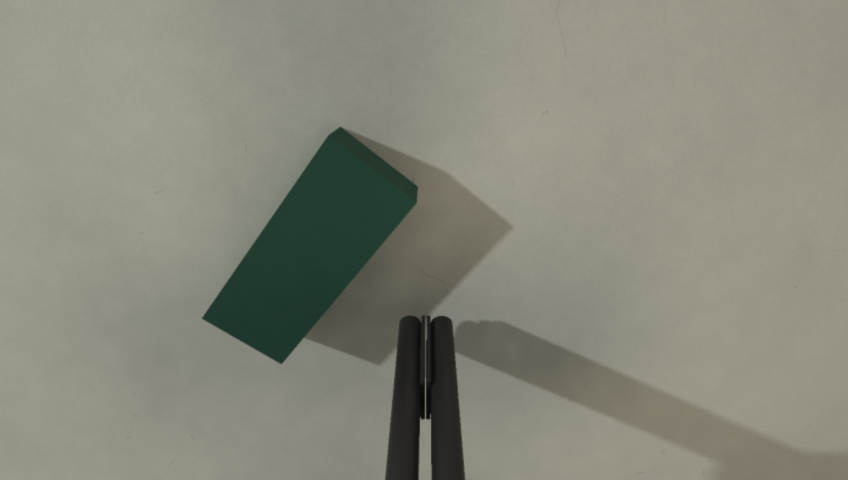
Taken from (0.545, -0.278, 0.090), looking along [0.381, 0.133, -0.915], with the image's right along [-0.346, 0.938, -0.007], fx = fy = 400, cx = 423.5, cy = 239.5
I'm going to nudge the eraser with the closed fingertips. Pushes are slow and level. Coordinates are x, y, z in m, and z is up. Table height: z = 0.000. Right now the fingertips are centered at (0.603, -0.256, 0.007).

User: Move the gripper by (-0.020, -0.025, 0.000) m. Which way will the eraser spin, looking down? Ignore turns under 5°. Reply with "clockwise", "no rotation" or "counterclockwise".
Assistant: counterclockwise

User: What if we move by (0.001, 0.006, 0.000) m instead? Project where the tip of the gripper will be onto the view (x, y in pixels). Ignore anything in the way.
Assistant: (446, 342)

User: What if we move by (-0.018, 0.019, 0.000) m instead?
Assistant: (526, 298)

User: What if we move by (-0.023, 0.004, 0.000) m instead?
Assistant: (475, 262)
